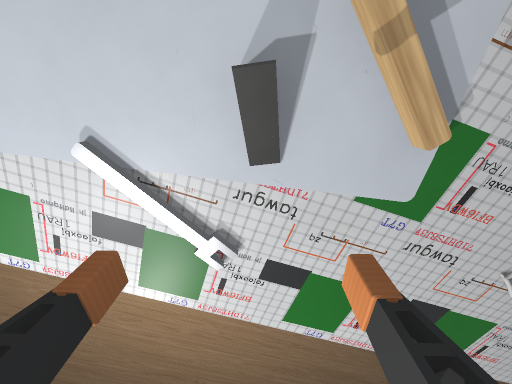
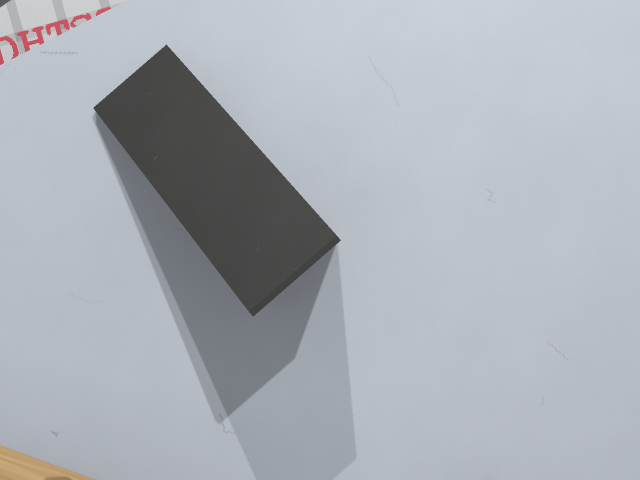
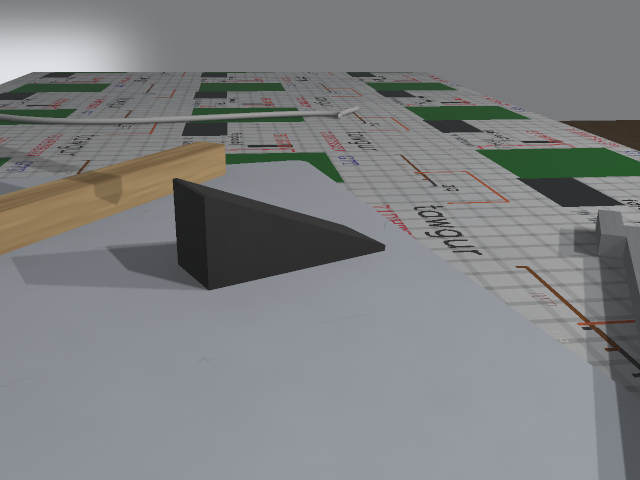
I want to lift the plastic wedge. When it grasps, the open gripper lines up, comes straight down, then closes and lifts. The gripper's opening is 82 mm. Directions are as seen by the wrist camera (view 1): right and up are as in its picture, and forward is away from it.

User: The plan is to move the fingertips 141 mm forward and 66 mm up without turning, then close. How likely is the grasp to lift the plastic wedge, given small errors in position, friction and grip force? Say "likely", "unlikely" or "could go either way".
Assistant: unlikely

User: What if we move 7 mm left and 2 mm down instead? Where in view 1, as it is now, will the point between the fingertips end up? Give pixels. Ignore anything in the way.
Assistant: (214, 272)

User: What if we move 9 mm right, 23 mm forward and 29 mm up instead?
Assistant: (257, 190)

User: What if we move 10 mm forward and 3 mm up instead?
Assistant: (235, 253)

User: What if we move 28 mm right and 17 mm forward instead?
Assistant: (298, 254)
